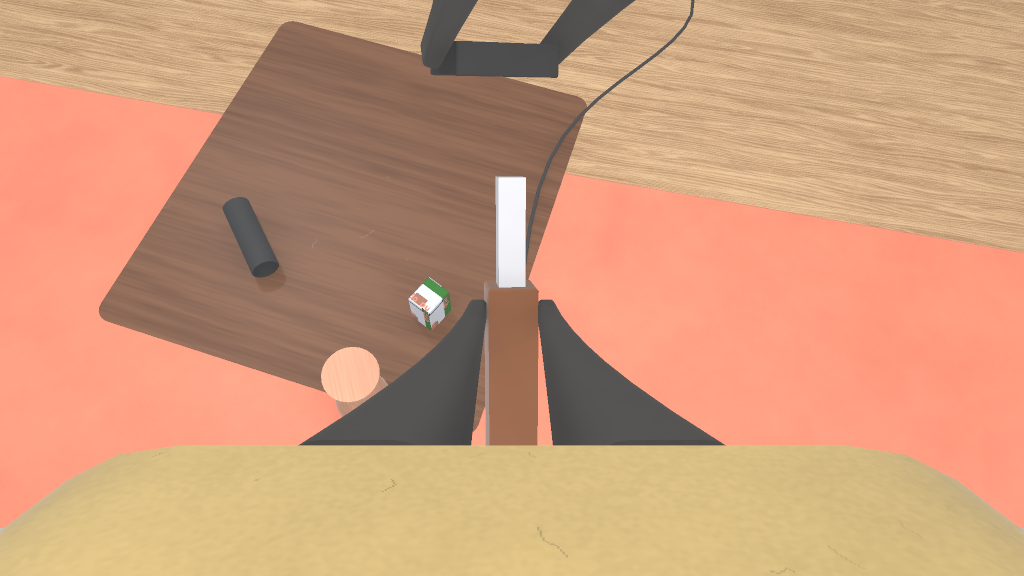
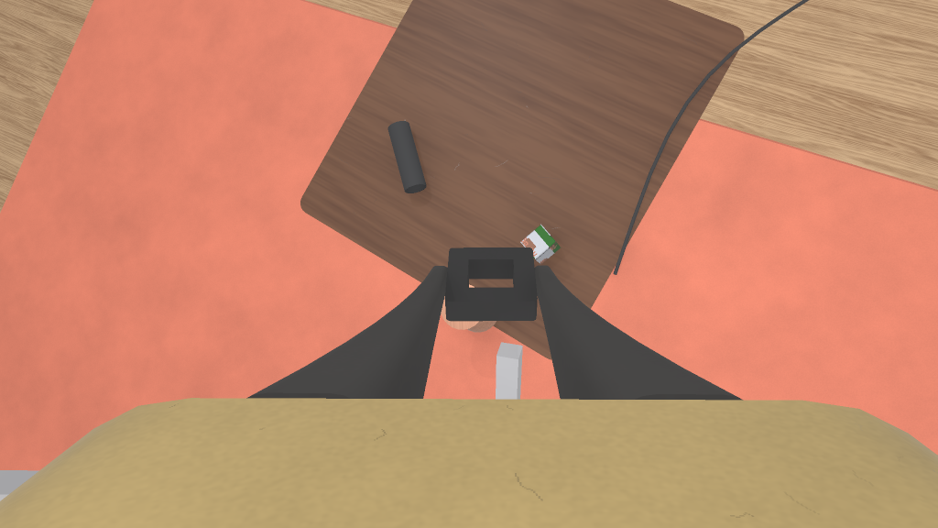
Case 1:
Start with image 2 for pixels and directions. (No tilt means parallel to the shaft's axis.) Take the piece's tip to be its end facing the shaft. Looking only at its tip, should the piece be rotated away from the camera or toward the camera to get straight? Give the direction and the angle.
Toward the camera, 6°

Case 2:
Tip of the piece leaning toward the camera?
No

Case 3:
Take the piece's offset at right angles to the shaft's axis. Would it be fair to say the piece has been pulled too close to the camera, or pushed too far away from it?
pulled

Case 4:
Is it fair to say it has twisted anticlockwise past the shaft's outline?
Yes

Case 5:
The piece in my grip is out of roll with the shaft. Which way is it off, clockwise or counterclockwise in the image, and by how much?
Counterclockwise, by 13°.

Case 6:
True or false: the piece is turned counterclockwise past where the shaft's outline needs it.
True

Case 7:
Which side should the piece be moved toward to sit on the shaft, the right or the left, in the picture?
right

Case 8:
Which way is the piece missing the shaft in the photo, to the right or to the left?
It's missing it to the left.

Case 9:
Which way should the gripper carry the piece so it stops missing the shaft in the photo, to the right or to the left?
It should carry it to the right.
